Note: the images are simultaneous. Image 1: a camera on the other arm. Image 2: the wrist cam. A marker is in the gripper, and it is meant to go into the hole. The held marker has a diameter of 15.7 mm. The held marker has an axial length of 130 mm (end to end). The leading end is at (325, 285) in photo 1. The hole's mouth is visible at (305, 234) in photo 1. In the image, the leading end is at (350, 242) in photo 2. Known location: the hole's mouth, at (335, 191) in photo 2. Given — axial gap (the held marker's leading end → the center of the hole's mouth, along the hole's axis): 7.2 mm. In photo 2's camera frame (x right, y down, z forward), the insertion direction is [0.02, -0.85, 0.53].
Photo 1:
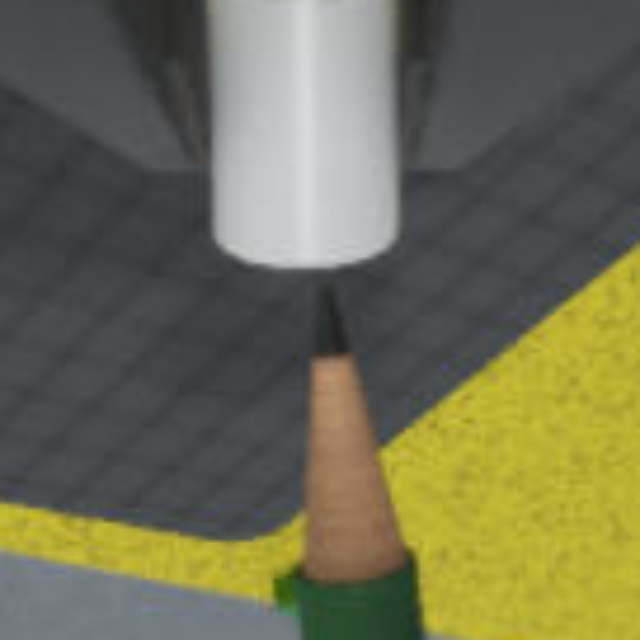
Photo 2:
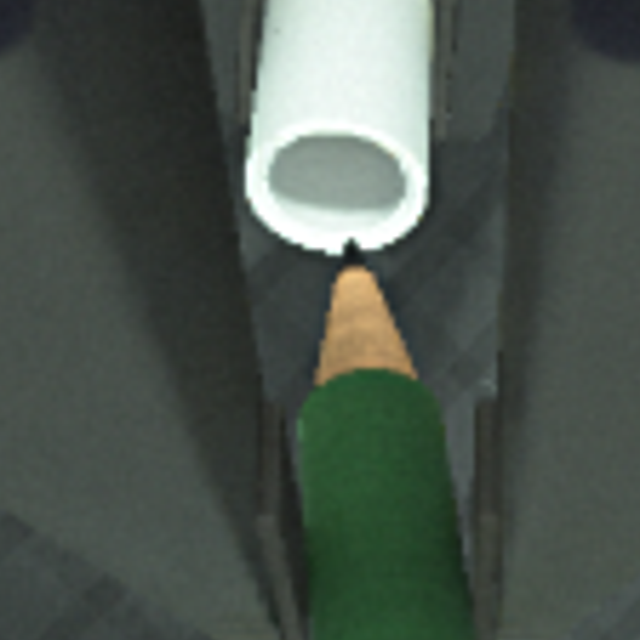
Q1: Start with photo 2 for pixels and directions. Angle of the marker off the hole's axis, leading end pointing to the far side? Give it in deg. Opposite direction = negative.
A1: 13.7

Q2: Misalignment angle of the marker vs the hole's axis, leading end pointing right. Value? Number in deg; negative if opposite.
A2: -5.7

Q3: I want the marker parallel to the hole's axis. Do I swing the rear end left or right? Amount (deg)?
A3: 5.7° left
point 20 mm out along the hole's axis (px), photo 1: (307, 383)
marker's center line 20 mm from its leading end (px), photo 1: (342, 443)
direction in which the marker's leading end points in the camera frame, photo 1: [-0.11, -0.99, -0.05]
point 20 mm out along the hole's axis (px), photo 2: (325, 314)
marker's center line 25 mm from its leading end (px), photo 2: (364, 368)
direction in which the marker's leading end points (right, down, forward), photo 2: [-0.11, -0.71, 0.70]
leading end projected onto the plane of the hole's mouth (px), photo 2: (354, 199)
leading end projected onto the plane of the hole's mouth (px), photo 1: (324, 231)

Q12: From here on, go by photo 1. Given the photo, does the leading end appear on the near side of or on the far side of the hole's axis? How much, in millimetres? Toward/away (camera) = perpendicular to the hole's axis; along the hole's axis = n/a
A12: 1.1 mm to the far side

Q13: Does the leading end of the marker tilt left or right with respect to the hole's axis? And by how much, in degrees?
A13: 5.6° left

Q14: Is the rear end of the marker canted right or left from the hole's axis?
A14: right
